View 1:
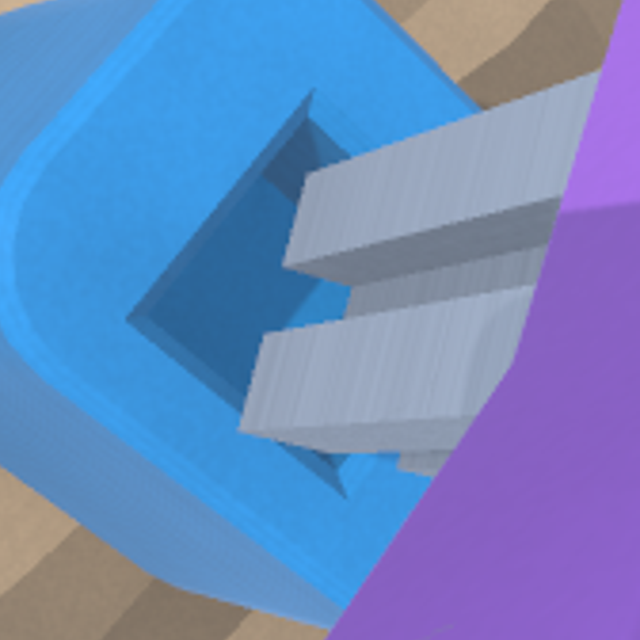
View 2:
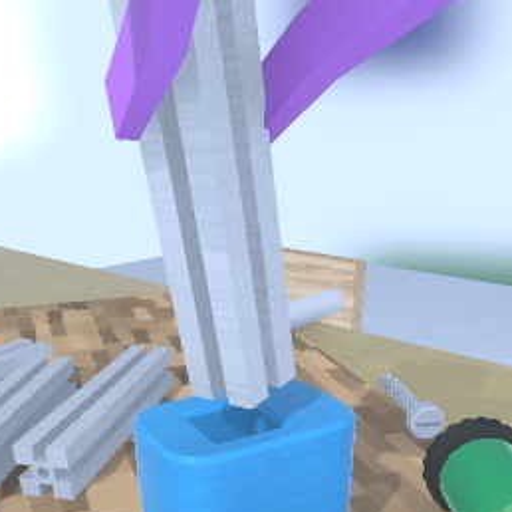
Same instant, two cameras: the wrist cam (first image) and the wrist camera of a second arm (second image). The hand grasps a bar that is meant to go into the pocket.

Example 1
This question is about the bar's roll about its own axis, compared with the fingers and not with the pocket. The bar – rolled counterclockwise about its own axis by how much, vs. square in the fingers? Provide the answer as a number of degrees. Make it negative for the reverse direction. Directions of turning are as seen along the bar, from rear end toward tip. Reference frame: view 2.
23
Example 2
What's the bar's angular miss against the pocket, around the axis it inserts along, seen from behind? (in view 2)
23 degrees counterclockwise
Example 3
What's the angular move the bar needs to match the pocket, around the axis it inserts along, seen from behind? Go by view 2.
23 degrees clockwise
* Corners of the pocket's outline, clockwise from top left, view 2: (184, 413), (248, 398), (286, 423), (218, 440)
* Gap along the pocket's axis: 9.8 mm
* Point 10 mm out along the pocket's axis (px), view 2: (233, 384)
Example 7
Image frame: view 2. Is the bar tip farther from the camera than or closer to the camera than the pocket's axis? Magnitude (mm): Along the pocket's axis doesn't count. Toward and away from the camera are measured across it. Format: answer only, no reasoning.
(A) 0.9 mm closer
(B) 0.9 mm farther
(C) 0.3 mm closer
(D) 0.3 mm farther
A
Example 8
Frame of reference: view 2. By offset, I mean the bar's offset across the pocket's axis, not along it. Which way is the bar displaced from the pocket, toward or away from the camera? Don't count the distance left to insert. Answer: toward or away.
toward
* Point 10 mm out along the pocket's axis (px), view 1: (394, 295)
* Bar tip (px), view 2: (244, 385)
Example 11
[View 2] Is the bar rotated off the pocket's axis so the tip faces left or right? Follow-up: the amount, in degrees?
7 deg right
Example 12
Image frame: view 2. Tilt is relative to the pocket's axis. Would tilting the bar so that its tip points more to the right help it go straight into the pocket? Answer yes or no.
no
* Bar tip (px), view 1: (396, 334)
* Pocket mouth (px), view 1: (332, 294)
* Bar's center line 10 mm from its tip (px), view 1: (450, 326)
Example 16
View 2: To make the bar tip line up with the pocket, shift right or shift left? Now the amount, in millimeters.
2.9 mm left
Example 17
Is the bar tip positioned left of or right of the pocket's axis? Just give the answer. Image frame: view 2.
Right
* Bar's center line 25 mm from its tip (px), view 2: (229, 294)
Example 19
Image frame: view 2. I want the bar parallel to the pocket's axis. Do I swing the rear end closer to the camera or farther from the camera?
Farther
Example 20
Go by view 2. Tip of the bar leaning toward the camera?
No
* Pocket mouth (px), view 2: (234, 418)
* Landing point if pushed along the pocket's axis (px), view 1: (335, 331)
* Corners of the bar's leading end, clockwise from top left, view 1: (307, 174), (539, 247), (483, 489), (237, 431)
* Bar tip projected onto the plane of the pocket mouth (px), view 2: (244, 419)
